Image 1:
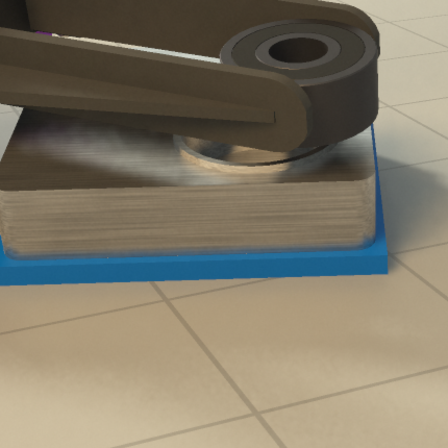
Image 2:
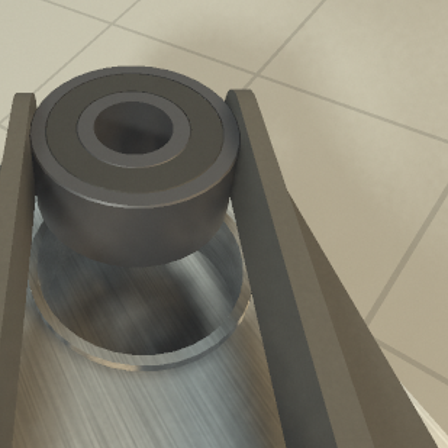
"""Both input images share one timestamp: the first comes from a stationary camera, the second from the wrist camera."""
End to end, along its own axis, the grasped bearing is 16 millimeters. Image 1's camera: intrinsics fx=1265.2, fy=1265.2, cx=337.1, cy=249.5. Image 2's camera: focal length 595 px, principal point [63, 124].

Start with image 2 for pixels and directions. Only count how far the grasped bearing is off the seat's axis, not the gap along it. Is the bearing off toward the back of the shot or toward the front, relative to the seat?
Toward the back

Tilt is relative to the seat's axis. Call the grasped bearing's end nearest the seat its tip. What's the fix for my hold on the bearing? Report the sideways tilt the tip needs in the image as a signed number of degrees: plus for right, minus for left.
2.2°

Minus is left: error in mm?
-1 mm

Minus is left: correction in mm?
1 mm

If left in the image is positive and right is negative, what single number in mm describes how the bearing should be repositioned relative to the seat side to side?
-1 mm
